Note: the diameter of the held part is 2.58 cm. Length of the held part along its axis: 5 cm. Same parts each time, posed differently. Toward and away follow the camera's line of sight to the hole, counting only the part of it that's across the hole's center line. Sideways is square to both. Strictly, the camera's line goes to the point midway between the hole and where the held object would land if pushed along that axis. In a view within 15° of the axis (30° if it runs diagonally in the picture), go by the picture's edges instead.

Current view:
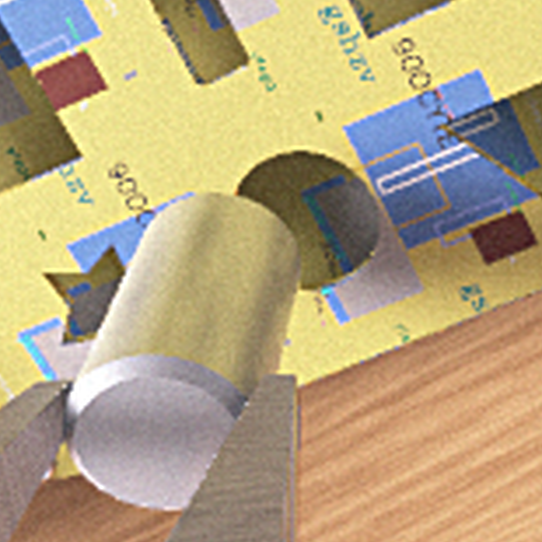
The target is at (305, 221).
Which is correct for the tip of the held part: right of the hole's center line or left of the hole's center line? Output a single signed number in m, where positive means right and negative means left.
-0.0090
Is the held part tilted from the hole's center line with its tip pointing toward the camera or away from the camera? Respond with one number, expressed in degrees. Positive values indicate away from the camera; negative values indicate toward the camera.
-4

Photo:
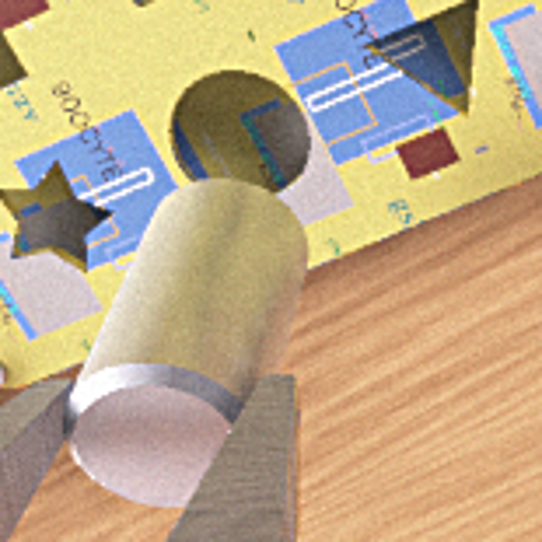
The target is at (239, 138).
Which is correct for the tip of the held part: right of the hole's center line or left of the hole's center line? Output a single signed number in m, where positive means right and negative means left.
0.0048
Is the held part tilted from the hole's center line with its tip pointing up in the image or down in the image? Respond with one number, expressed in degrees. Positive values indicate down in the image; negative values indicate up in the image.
-12

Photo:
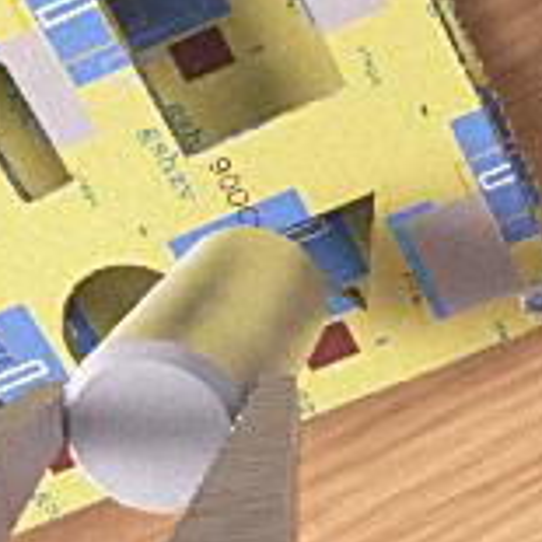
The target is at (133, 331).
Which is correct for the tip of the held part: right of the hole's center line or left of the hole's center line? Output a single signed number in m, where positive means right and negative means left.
0.0251
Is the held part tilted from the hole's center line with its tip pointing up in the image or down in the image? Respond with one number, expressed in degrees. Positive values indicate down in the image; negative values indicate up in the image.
2

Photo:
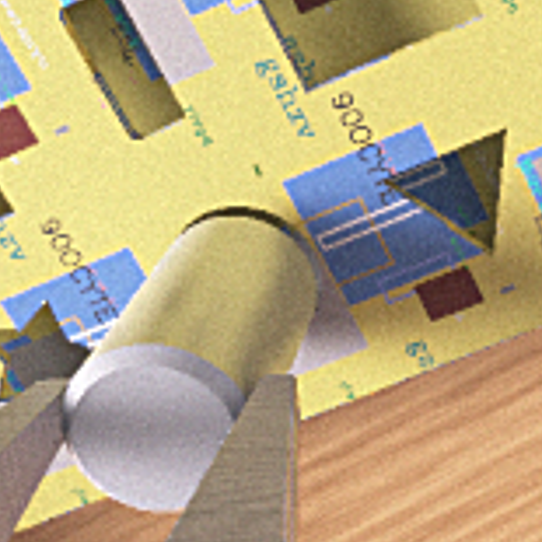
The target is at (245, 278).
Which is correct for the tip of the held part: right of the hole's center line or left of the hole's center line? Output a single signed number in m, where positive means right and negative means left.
0.0000
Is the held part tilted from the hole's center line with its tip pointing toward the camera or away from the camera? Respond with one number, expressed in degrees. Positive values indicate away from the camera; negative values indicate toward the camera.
0

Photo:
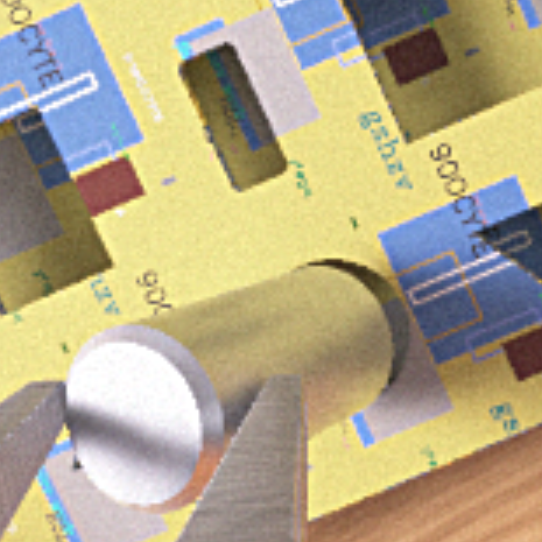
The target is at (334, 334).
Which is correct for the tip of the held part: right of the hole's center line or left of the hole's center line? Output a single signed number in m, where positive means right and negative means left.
0.0000
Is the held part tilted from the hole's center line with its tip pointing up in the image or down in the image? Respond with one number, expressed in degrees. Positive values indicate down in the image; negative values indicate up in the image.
-1

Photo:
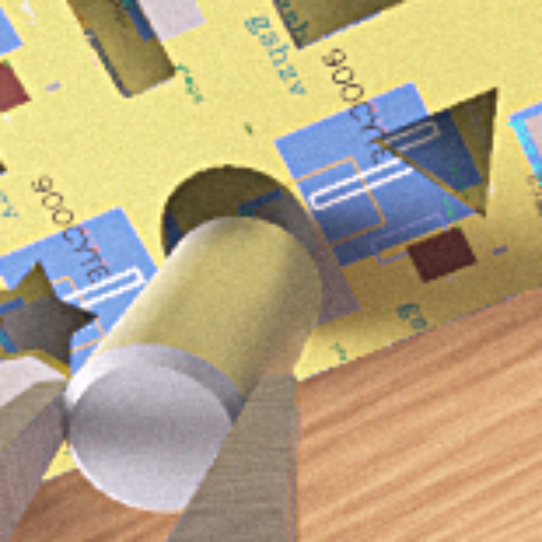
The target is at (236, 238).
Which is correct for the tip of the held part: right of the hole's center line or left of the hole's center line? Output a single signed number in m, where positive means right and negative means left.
0.0055

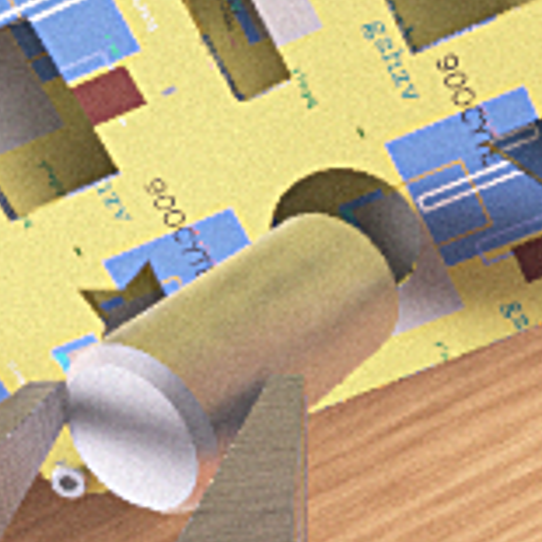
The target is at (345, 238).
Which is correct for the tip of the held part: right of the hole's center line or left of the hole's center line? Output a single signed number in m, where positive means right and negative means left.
0.0014
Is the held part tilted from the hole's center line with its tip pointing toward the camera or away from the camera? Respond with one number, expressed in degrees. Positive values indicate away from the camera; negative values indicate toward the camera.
-12

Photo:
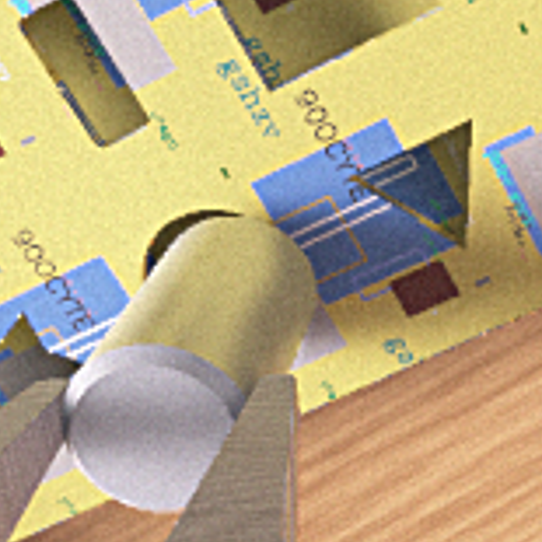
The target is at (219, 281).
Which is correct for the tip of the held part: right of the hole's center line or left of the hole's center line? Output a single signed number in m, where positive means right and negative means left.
0.0034
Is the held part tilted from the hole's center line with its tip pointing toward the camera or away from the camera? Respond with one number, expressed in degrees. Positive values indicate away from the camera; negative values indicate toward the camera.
0
